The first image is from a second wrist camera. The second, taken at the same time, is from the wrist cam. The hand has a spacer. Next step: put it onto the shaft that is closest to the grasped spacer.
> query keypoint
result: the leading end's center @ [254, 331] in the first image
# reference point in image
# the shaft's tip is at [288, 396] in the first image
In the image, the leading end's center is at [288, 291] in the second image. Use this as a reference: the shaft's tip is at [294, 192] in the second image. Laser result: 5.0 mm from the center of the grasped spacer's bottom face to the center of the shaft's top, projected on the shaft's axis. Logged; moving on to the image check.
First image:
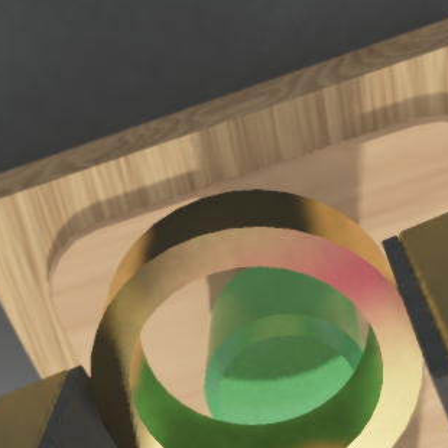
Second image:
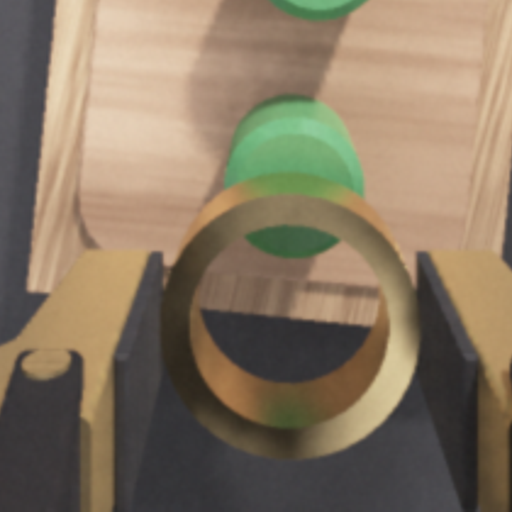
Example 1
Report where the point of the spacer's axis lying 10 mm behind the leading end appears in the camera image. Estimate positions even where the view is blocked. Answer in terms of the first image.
[256, 376]
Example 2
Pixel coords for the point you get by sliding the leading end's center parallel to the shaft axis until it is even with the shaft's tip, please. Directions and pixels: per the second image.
[287, 276]
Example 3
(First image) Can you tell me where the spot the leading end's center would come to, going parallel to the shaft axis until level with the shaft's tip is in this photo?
[254, 312]
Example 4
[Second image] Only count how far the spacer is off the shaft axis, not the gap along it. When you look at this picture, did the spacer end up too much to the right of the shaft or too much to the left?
left
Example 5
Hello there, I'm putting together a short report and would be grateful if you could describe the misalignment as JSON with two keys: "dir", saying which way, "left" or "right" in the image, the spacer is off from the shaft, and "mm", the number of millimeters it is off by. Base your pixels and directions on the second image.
{"dir": "left", "mm": 2.1}
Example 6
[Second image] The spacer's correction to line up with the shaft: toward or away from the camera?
Toward
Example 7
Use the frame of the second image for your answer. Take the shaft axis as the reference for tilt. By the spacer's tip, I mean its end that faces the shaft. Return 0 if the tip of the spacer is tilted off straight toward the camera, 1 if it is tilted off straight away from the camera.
1
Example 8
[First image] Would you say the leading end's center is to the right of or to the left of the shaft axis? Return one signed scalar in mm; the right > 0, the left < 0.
-3.9
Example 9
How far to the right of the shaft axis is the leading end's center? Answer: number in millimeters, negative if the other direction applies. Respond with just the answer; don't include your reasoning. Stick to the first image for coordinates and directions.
-3.9
